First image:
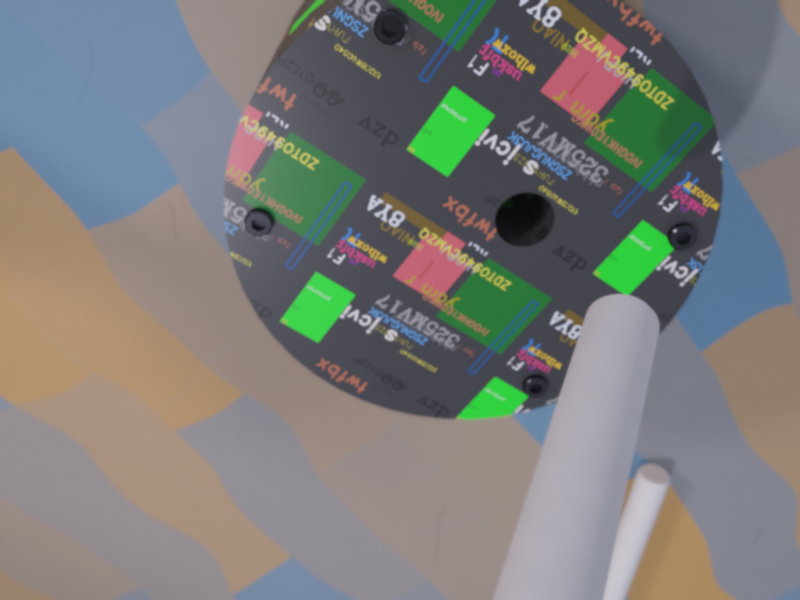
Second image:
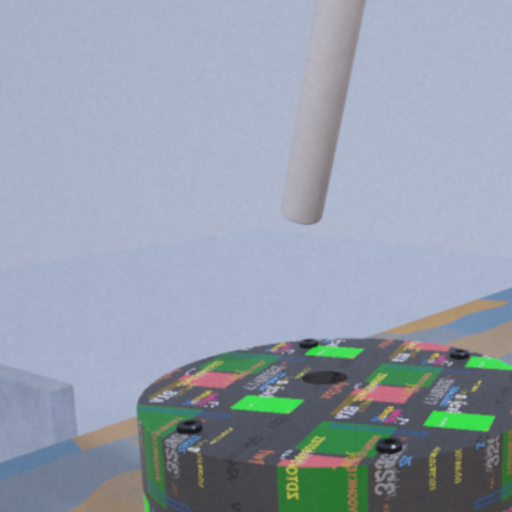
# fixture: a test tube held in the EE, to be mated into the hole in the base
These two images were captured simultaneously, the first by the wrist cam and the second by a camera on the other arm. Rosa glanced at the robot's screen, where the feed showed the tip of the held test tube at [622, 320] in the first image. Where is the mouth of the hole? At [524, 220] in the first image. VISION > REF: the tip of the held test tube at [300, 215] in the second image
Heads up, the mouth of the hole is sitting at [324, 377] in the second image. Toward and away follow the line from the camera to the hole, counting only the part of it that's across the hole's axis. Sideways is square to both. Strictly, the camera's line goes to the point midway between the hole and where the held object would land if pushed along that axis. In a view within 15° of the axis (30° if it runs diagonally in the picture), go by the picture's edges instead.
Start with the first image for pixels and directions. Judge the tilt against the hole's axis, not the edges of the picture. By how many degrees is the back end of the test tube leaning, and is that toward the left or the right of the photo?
22°, toward the left.

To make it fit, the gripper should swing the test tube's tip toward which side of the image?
Left
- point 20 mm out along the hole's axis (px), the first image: [538, 264]
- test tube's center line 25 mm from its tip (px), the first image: [595, 424]
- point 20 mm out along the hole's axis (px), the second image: [323, 309]
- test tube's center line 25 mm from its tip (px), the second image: [316, 133]
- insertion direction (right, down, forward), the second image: [-0.01, 0.97, 0.25]
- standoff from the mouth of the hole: 45.4 mm
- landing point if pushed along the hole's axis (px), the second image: [305, 369]
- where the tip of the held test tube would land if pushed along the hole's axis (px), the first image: [571, 206]

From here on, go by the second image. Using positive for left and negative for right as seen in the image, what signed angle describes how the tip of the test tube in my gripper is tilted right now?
11°
